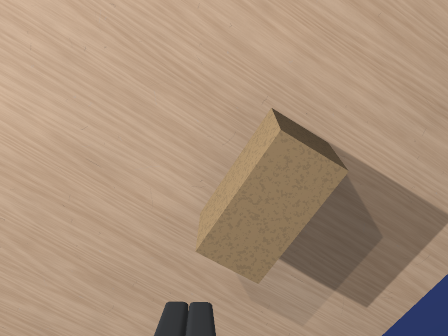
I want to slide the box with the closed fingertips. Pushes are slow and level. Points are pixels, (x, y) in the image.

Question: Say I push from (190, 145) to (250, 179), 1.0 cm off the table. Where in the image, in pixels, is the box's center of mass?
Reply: (264, 194)

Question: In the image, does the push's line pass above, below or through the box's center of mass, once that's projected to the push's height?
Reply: Through it

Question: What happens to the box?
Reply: It slides along with almost no turn.
